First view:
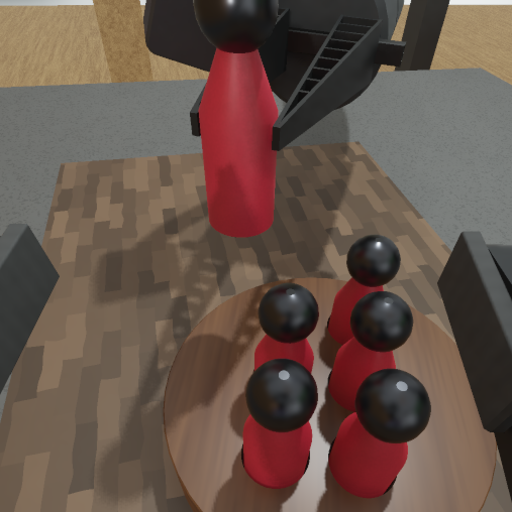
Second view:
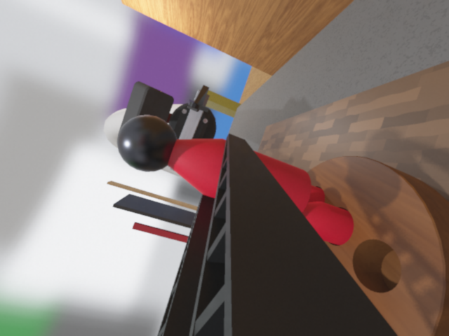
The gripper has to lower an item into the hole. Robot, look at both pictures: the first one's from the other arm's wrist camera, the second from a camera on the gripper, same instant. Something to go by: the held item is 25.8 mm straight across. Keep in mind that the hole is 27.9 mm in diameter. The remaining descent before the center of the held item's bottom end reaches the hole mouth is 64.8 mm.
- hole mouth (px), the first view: (286, 321)
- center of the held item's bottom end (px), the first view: (241, 218)
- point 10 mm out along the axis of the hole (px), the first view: (288, 308)
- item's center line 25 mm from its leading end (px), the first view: (239, 159)
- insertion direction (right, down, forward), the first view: [-0.04, 0.68, 0.73]
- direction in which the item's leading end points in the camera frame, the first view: [-0.04, 0.68, 0.73]
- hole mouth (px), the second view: (374, 264)
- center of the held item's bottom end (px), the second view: (293, 194)
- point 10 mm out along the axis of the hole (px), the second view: (360, 260)
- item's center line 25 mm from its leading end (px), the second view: (246, 178)
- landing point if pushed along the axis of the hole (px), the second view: (393, 229)
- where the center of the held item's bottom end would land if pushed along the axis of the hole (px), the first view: (243, 322)
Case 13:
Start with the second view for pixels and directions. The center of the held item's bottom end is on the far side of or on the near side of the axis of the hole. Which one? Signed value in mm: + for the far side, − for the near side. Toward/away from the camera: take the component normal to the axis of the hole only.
-6.5
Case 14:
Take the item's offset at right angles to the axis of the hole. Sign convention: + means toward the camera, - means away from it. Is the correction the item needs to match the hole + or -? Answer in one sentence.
The correction is -.
